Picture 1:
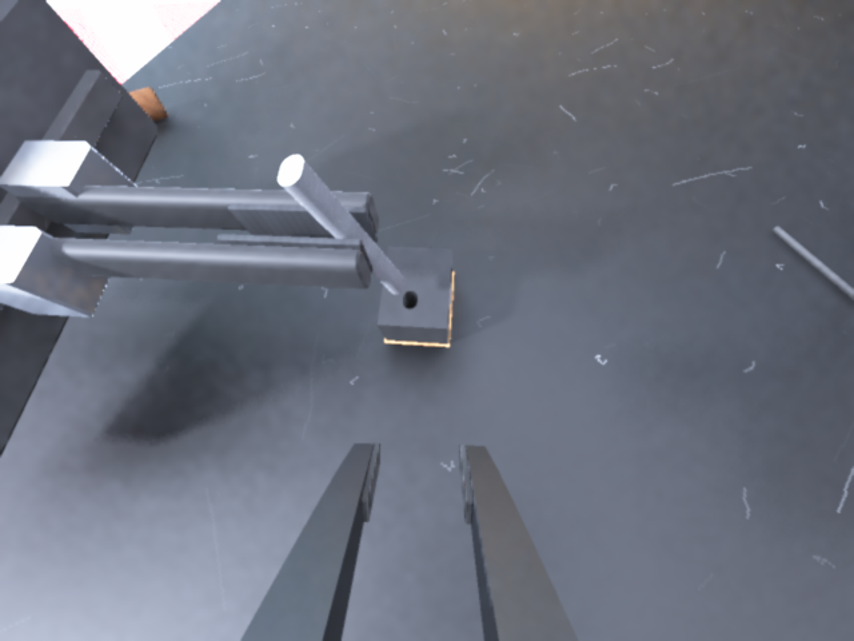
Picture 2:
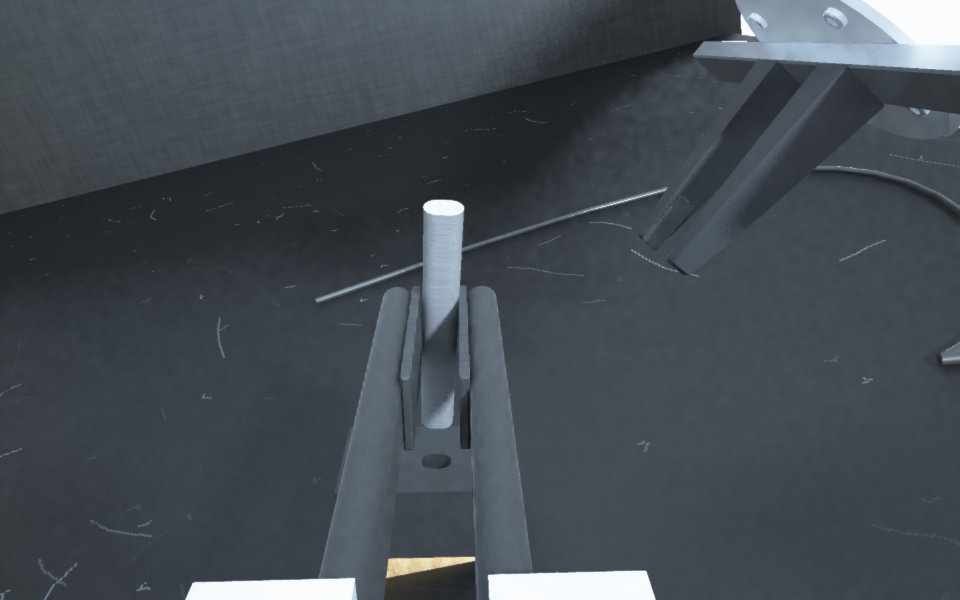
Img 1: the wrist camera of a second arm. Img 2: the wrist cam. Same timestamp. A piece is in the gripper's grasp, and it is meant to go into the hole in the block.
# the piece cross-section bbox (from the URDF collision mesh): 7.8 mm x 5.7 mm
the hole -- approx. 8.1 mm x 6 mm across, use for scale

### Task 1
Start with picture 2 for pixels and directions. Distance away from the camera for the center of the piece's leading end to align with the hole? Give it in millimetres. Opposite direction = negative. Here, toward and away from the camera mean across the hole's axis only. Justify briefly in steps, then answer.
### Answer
Picture 2: tip at (437, 419), hole at (436, 461)
Picture 1: tip at (397, 284), hole at (410, 299)
Let g be the gap along the axis, d the offset away from picture 2's camera, and s the offset to the right in picture 2
s ≈ 0.5 mm
In picture 2 it looks 10.0 mm out along the axis: 0.79 g + 0.61 d = 10.0
In picture 1 it looks -2.9 mm across the axis (right is positive): 0.96 d - 0.3 s = -2.9
Solving: g = 14.9 mm, d = -2.9 mm
Answer: 2.9
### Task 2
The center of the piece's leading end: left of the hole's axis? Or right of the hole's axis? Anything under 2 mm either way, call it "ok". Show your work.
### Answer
Tip at (437, 419), hole at (436, 461)
Gap along the axis ≈ 14.8 mm
Pushed straight in, it lands at (438, 468)
Its miss has a component of 1.9 px right
Scale that way ≈ 3.87 px/mm
Offset = 1.9 / 3.87 = 0.5 mm
Answer: ok
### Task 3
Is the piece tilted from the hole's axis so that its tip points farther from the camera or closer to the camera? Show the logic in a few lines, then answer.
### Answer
If it were straight, the piece would be seen about 56° from end-on
It's seen about 42° from end-on
Its back end leans 56 - 42 = 14° closer to the camera, so its tip points farther from the camera
Answer: farther
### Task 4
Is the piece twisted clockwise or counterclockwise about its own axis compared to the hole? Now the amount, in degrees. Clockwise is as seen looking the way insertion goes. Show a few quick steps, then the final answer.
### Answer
Across its tip, its midline runs from (421, 419) to (452, 420)
Matched to the hole, that would run from (421, 419) to (452, 420)
So it's rolled about 0°
Answer: 0 deg
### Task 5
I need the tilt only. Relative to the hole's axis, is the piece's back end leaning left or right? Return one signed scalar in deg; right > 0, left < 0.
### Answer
2
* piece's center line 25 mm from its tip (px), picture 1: (366, 251)
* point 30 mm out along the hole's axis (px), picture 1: (399, 262)
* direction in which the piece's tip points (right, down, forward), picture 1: [0.30, 0.33, 0.90]
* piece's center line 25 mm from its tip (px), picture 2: (439, 344)
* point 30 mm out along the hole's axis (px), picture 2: (433, 360)
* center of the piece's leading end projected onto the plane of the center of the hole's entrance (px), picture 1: (402, 300)
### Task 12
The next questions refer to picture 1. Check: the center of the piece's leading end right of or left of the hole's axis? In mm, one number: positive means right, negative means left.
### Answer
-2.9
